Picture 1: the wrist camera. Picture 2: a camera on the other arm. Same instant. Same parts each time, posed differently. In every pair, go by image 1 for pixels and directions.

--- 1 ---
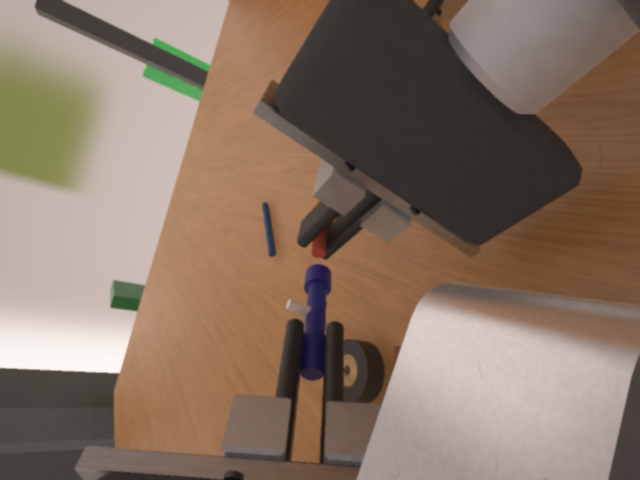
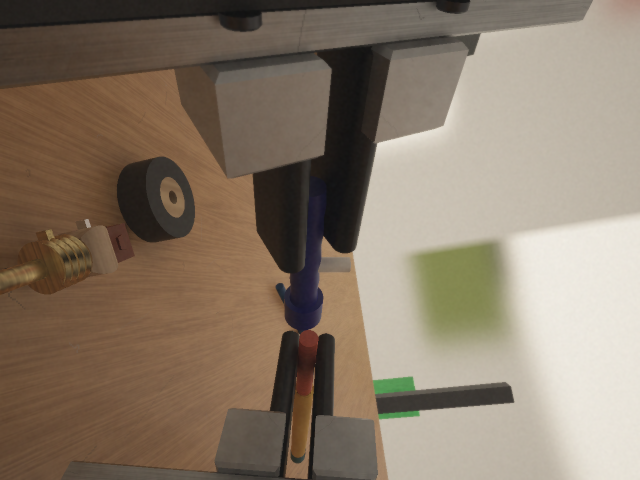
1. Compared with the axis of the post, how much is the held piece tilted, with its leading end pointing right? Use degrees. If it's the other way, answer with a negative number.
-0.6

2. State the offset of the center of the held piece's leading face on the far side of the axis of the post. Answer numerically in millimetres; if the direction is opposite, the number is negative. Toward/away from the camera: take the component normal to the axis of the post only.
3

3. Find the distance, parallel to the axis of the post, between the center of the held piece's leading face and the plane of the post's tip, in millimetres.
10 mm

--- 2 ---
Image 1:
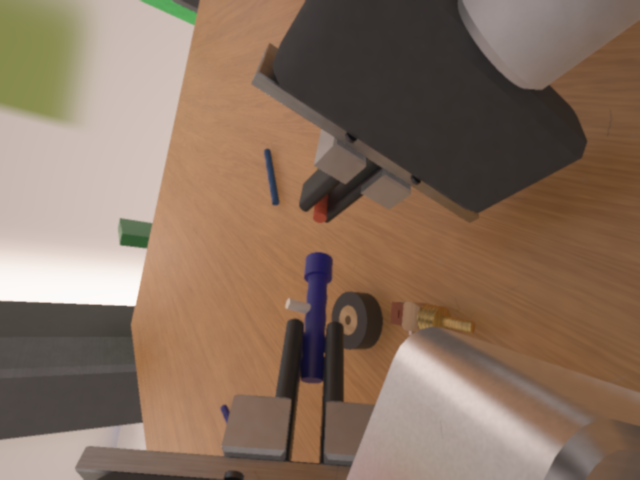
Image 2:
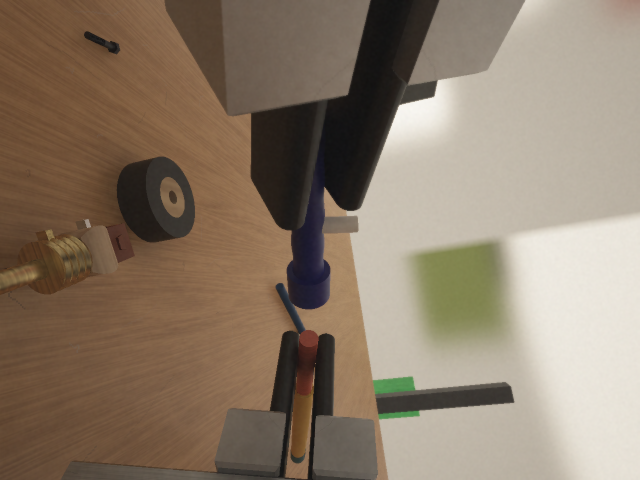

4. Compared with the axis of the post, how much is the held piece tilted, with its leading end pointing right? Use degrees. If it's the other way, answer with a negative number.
-0.8

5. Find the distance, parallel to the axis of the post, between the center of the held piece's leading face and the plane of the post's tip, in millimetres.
26 mm

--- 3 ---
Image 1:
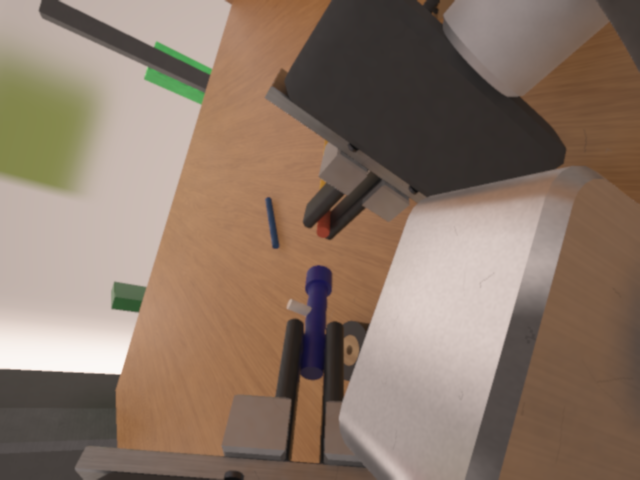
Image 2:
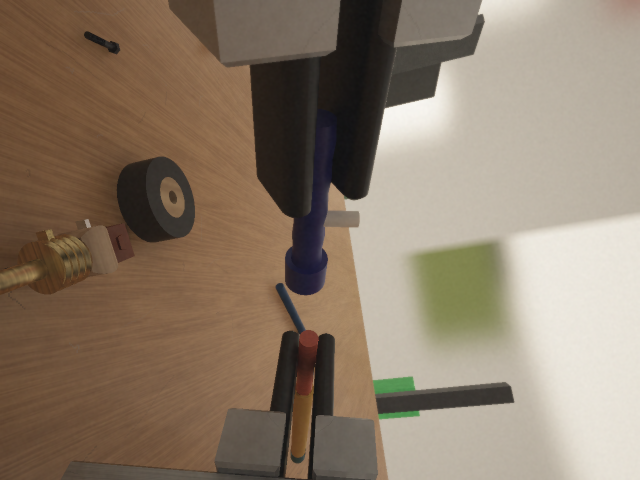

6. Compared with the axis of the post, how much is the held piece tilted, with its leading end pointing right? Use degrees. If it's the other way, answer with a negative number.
0.1

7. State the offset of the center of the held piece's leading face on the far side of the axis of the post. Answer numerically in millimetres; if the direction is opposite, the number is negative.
5

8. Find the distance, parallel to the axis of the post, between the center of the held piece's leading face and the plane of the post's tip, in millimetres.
26 mm

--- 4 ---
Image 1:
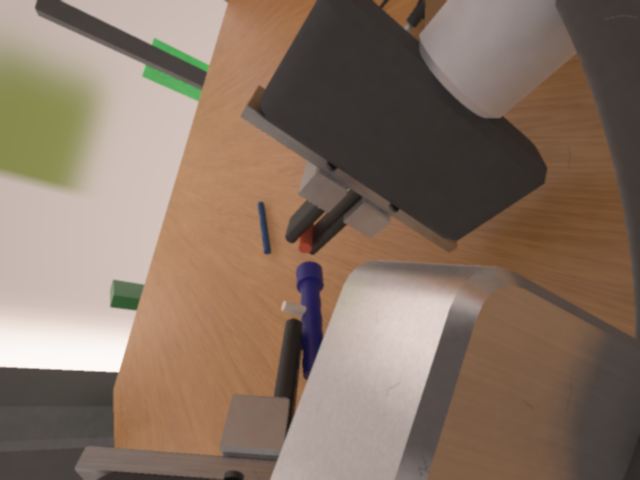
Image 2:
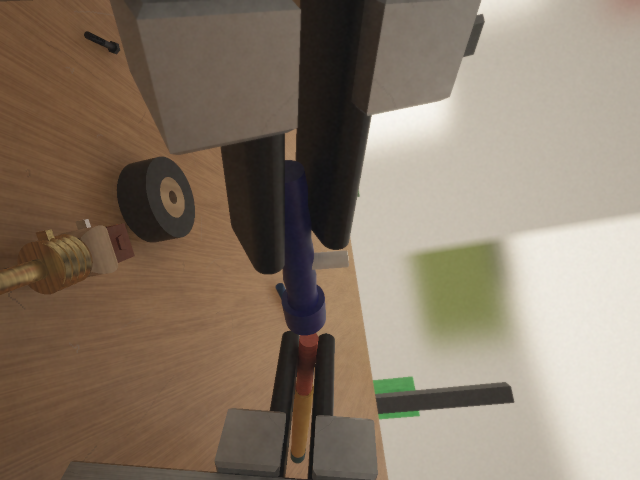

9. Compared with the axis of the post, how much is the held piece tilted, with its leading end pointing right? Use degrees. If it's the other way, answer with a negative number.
-6.6

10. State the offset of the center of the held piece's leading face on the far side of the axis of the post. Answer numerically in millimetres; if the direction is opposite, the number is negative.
-3

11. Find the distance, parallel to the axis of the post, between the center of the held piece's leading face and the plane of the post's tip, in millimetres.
19 mm
